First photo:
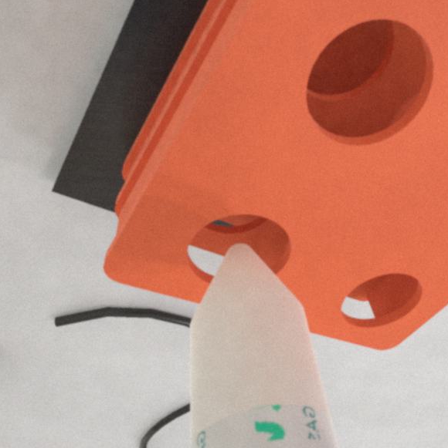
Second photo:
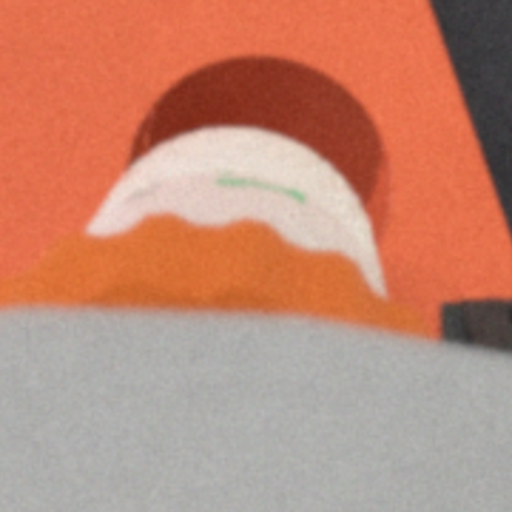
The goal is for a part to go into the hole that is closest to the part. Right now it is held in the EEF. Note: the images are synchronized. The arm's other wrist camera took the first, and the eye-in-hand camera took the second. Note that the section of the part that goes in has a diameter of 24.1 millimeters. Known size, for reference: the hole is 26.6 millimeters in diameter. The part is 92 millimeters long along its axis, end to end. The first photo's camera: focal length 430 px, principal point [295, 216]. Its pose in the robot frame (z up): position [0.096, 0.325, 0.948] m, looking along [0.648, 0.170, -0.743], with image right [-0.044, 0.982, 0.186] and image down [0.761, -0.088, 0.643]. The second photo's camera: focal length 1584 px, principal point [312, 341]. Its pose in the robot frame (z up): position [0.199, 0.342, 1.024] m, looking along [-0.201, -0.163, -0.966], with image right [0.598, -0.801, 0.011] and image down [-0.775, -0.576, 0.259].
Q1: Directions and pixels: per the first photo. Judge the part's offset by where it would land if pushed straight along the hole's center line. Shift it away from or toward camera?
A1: Away
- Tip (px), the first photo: [239, 252]
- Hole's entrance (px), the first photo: [240, 254]
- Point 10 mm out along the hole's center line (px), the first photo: [244, 283]
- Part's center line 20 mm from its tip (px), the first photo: [247, 318]
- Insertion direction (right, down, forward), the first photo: [-0.19, -0.64, 0.74]
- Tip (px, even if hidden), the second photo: [241, 222]
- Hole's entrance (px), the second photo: [258, 191]
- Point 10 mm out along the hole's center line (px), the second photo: [255, 209]
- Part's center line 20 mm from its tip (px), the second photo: [233, 266]
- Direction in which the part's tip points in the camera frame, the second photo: [-0.01, -0.26, 0.97]
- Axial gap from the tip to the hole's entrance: 2.4 mm
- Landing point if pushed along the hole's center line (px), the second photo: [242, 218]
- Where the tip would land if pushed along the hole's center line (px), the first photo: [238, 245]
